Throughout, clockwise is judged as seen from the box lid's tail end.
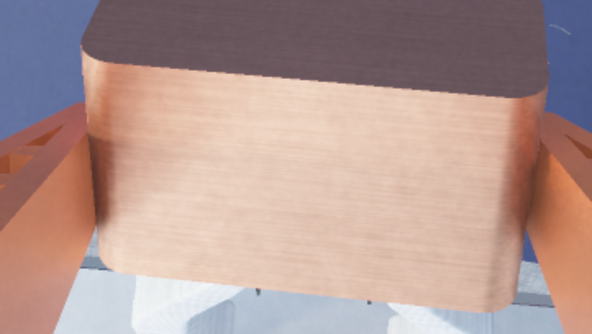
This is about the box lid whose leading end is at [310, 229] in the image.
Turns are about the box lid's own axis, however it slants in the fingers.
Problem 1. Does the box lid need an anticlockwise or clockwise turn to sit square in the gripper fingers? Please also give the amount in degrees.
anticlockwise, 6 degrees
